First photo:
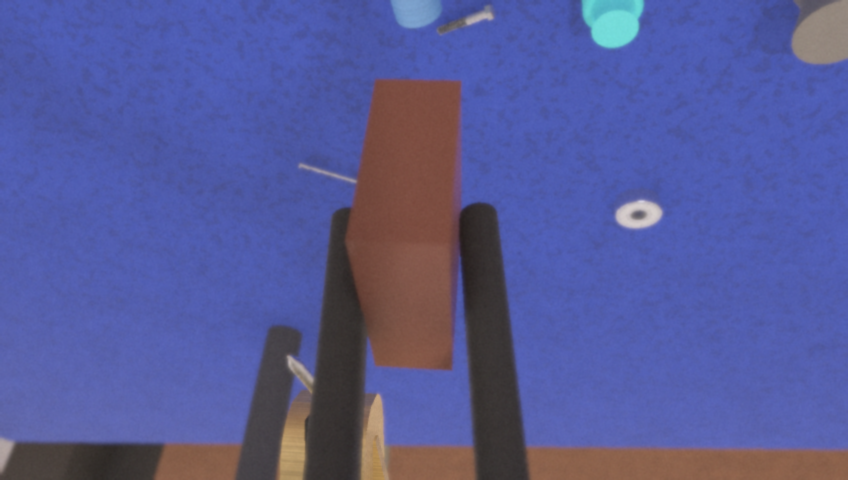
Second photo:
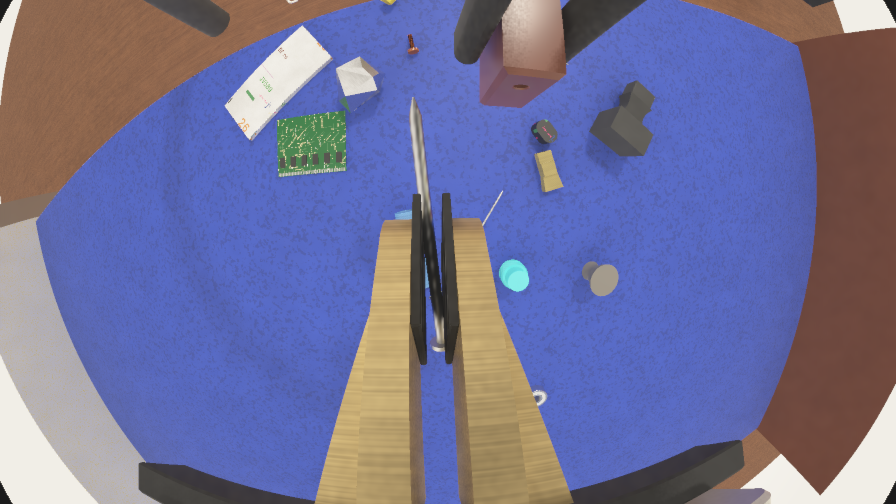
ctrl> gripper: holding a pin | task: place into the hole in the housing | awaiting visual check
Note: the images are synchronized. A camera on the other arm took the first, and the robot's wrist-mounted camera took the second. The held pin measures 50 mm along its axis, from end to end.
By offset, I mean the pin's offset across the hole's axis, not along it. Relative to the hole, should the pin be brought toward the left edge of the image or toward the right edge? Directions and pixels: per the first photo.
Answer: It should be brought toward the right edge.

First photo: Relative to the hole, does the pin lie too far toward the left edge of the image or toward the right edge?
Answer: It lies too far toward the left edge.

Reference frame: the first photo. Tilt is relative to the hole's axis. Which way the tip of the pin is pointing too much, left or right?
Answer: It points too much to the left.

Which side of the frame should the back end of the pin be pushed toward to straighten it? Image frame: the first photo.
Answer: Left
